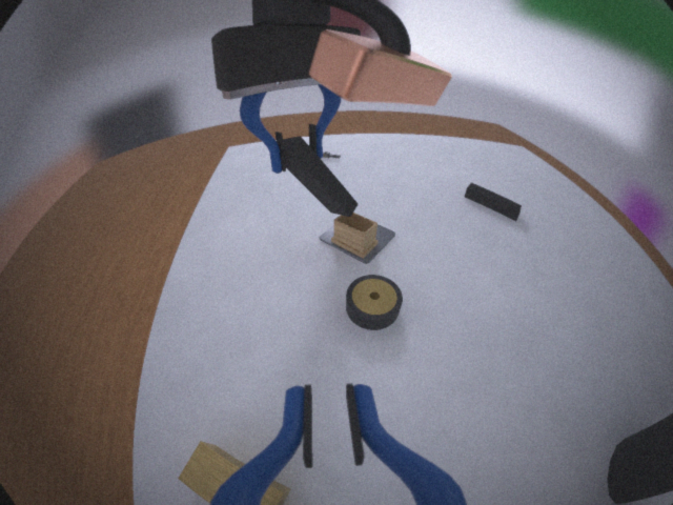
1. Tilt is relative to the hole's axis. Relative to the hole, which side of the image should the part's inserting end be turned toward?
Left
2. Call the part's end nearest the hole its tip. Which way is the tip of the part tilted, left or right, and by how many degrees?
Right, 32 degrees
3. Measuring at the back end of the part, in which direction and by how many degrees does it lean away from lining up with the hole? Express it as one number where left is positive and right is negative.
+32°
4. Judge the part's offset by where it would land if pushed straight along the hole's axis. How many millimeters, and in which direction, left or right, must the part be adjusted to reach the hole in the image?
12 mm, right
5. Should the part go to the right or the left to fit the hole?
It should go to the right.
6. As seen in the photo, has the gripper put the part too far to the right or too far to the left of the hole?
It has put it too far to the left.
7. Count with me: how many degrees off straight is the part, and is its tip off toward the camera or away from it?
15 degrees, away from the camera.
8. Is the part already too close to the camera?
No
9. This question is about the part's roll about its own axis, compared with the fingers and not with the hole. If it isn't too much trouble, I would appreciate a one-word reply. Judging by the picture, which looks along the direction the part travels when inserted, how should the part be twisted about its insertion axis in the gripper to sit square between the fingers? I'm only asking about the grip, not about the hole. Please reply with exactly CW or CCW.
CW
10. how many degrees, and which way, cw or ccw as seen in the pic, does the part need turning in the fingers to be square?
6° cw
